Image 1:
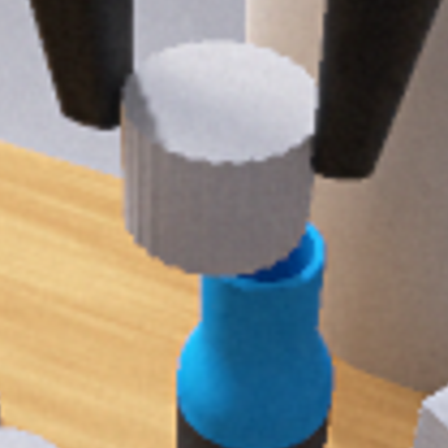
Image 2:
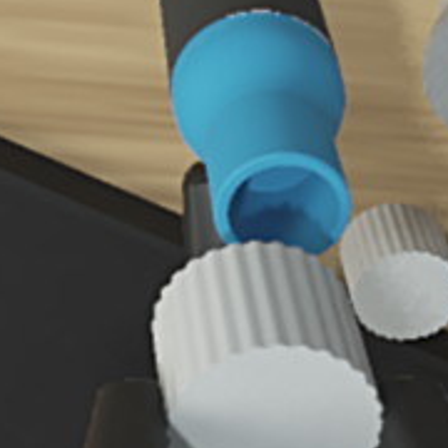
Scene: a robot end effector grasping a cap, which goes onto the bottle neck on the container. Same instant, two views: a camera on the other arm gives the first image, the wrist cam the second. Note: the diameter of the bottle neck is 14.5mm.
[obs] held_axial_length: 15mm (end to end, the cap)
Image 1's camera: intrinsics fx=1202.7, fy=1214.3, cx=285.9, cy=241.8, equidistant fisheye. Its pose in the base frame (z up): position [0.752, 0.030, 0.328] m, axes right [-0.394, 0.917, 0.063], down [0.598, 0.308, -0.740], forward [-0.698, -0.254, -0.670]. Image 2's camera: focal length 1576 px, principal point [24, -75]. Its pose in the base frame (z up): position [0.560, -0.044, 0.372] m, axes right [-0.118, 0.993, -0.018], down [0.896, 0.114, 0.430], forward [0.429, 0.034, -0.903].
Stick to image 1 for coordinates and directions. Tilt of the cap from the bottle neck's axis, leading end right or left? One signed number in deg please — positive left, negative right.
+1
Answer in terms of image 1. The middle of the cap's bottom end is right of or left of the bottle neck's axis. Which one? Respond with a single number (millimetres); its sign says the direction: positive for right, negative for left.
-6
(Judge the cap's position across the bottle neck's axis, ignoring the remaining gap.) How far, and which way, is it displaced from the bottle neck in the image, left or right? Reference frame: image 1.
6 mm left
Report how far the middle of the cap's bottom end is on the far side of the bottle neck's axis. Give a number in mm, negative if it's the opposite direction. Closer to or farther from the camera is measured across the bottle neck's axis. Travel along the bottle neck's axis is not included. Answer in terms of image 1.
-5
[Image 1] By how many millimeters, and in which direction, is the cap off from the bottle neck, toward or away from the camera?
5 mm toward the camera
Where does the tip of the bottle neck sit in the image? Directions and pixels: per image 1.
[264, 246]
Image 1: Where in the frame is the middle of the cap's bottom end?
[215, 210]
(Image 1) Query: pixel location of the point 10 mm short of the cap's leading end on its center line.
[220, 136]
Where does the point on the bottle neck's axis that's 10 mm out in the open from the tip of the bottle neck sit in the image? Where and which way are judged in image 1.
[268, 179]
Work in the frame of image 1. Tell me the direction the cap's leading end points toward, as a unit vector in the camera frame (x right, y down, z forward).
[-0.09, 0.72, 0.69]
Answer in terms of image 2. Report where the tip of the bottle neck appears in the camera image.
[283, 212]
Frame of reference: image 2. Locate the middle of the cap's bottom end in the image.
[252, 321]
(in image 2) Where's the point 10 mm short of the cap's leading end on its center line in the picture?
[266, 390]
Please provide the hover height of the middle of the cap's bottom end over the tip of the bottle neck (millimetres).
10 mm
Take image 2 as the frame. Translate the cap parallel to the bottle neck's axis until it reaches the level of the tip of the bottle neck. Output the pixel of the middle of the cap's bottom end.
[242, 262]
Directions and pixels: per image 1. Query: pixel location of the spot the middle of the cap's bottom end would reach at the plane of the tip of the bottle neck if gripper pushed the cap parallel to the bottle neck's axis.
[213, 275]
